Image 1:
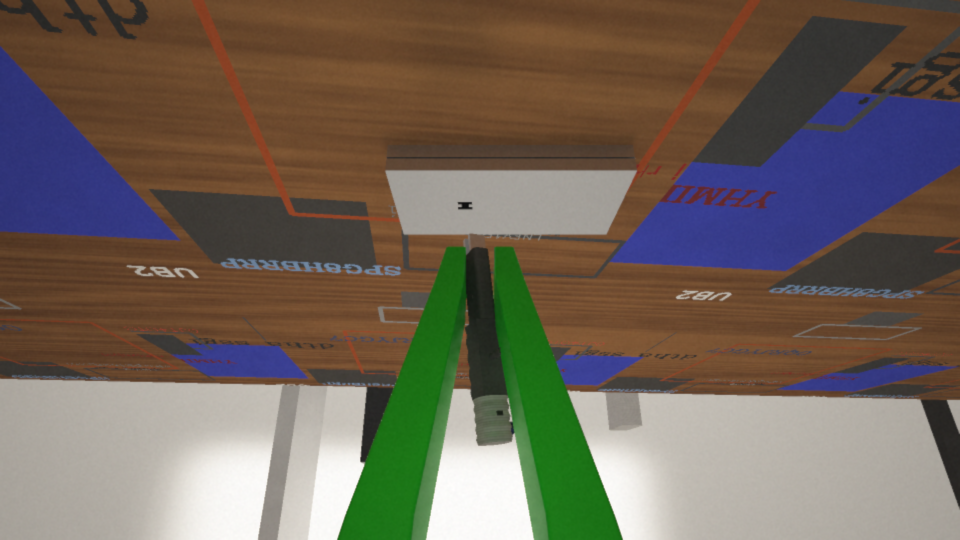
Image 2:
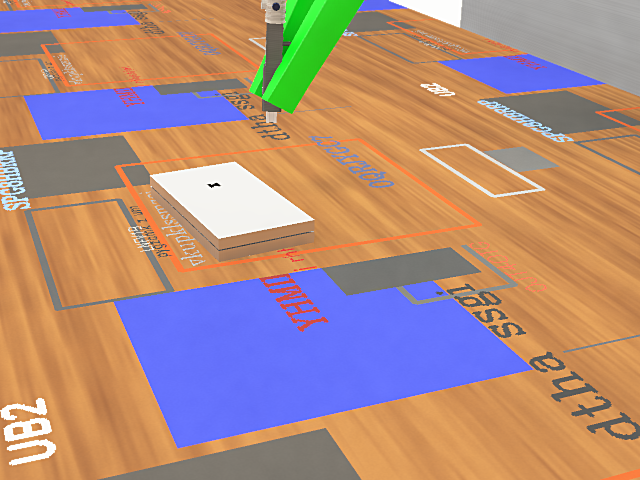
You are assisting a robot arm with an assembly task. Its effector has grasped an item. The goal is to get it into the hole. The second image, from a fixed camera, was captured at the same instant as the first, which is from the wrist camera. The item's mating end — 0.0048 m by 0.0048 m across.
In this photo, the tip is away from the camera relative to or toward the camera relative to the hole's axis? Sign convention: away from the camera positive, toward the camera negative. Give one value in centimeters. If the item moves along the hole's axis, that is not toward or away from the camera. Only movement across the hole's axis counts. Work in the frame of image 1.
-2.80

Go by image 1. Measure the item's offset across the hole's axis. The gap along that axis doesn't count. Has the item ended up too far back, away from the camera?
No

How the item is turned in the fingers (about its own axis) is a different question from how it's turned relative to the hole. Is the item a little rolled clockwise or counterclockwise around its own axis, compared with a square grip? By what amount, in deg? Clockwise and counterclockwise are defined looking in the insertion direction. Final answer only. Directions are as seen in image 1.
Clockwise, 25.1°

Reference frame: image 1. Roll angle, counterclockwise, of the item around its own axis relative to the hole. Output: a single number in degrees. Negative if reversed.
-25.1

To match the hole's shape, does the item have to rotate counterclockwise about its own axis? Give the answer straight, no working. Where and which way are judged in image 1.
Yes

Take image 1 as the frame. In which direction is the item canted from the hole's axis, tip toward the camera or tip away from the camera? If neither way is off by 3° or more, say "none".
none

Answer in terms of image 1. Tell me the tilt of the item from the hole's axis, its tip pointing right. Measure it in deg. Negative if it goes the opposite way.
-5.5

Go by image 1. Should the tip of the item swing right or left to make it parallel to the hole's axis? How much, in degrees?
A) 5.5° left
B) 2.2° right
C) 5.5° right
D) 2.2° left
C
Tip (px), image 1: [473, 237]
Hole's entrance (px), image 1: [465, 205]
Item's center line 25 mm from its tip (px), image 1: [481, 317]
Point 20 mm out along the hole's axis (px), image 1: [464, 254]
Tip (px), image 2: [271, 121]
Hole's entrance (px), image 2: [214, 185]
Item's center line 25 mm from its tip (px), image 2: [273, 69]
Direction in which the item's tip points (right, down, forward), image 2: [-0.06, 0.87, 0.48]
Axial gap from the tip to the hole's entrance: 2.83 cm
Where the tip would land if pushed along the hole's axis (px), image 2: [271, 178]
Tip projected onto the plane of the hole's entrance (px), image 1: [474, 159]

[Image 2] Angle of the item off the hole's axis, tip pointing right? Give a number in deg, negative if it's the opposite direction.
-2.3
